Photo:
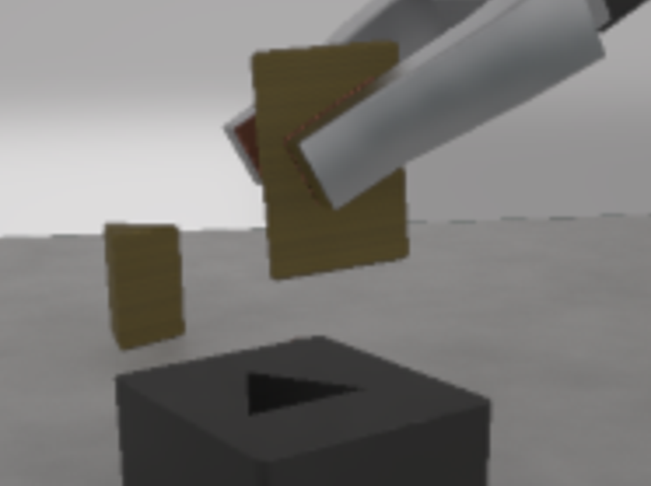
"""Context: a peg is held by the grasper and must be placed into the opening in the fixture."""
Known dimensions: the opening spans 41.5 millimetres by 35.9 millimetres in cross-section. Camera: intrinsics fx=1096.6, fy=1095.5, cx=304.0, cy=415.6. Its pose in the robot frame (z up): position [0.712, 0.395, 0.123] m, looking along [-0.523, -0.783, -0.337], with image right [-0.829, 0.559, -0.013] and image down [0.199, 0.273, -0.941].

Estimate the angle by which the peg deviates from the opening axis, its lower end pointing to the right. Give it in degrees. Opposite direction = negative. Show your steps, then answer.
Lower end at (323, 265)
50 mm back along its center line: (309, 75)
If it were straight, that would be at (322, 75)
The difference has a component of 13.1 px to the left
At about 3.84 px/mm, that's 13.1 / 3.84 = 3.4 mm
Its tail end leans asin(3.4 / 50) = 4° that way, so its lower end points to the right
So: 4
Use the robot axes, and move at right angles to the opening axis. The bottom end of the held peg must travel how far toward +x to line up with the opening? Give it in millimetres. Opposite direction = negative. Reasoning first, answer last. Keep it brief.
Move to the right ≈ -10.8 mm, along [-0.83, 0.56, 0.00]
Move away from the viewer ≈ 11.5 mm, along [-0.56, -0.83, 0.00]
x: -10.8 × -0.83 + 11.5 × -0.56 = 2.5 mm
So: 2.5
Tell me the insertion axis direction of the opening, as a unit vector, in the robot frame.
[0.00, 0.00, -1.00]
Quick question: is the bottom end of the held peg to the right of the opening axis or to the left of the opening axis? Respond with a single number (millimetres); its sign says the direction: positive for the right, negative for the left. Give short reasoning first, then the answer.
Lower end at (323, 265), opening at (287, 391)
Gap along the axis ≈ 40.3 mm
Pushed straight in, it lands at (324, 403)
Its miss has a component of 37.0 px to the right
Scale that way ≈ 3.41 px/mm
Offset = 37.0 / 3.41 = 10.9 mm
So: 10.9
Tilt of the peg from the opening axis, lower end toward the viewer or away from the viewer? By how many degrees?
1° toward
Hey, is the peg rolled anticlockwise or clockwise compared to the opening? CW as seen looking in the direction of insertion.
clockwise
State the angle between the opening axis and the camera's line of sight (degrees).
72
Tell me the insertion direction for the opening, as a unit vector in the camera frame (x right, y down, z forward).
[0.01, 0.94, 0.34]
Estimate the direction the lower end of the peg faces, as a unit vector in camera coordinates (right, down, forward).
[0.08, 0.94, 0.32]
